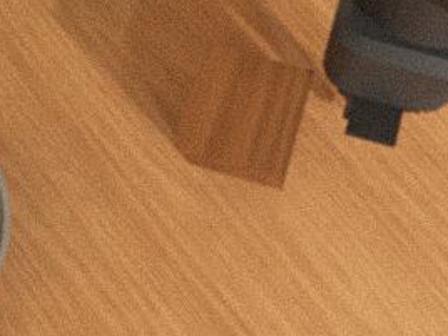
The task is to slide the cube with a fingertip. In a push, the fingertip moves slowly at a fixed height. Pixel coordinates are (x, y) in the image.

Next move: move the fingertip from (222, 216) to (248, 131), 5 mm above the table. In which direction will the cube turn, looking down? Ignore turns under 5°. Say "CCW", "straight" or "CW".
straight
